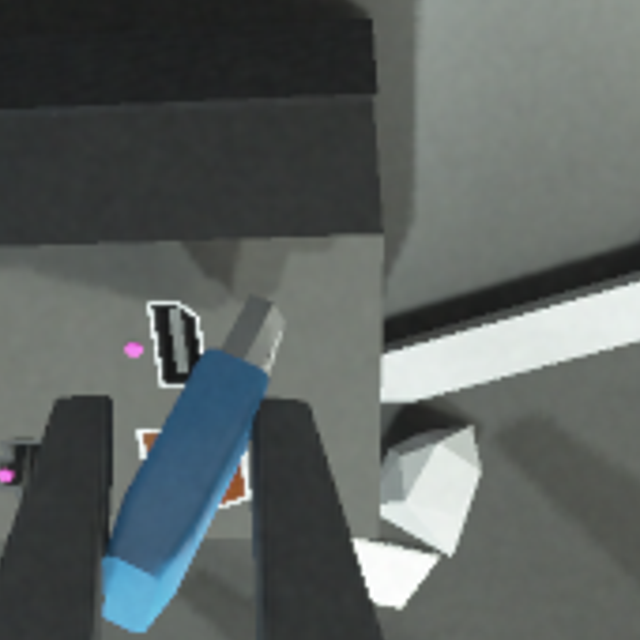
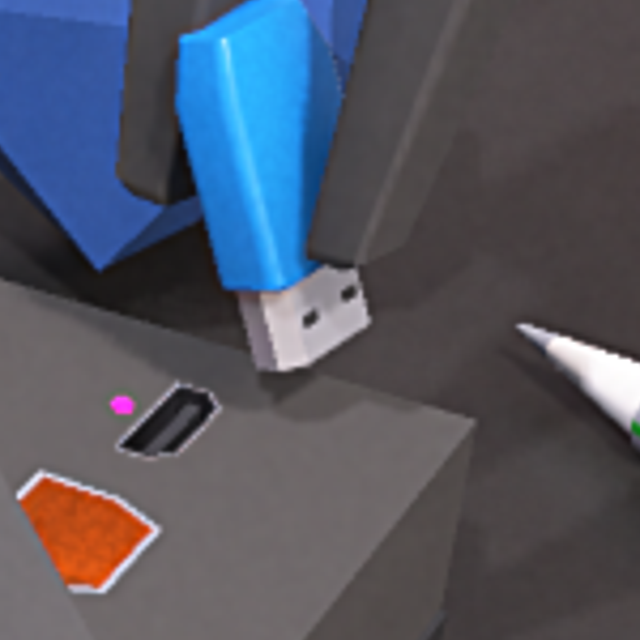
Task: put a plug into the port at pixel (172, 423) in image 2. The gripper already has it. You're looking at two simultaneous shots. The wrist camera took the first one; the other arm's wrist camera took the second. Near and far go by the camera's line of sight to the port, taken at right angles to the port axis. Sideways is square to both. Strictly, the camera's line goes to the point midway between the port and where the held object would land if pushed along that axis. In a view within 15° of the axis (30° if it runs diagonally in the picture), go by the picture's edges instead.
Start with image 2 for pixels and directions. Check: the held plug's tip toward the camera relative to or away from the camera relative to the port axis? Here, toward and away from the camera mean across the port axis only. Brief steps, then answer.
Image 2: leading end at (320, 343), port at (172, 423)
Image 1: leading end at (258, 339), port at (178, 346)
Let g be the gap along the axis, d the offset away from image 2's camera, and s the offset to the right in image 2
s ≈ 12.7 mm
In image 2 it looks 9.8 mm out along the axis: 0.85 g + 0.52 d - 0.01 s = 9.8
In image 1 it looks -1.3 mm out along the axis: 0.75 g - 0.59 d - 0.29 s = -1.3
Solving: g = 8.0 mm, d = 6.1 mm
So: away
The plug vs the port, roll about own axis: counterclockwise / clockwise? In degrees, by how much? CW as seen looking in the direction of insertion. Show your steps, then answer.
Across its leading end, its midline runs from (301, 342) to (339, 345)
Matched to the port, that would run from (298, 344) to (342, 343)
So it's rolled about 15° clockwise
So: clockwise, 15 degrees
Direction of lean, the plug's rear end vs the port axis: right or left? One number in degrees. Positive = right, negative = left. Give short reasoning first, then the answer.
Leading end at (320, 343)
30 mm back along its center line: (249, 62)
If it were straight, that would be at (363, 69)
The difference has a component of 113.0 px left
At about 11.21 px/mm, that's 113.0 / 11.21 = 10.1 mm
Its rear end leans asin(10.1 / 30) = 20° that way, so its leading end points right
So: -20
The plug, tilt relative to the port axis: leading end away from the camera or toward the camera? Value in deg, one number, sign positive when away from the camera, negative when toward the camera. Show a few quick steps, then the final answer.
If it were straight, the plug would be seen about 61° from end-on
It's seen about 69° from end-on
Its rear end leans 69 - 61 = 8° away from the camera, so its leading end points toward the camera
So: -8
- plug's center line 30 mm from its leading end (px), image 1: (144, 557)
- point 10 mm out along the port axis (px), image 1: (174, 411)
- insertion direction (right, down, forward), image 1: [0.06, -0.72, 0.69]
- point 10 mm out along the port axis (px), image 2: (183, 337)
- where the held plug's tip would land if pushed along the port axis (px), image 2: (309, 411)
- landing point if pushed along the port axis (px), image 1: (259, 287)
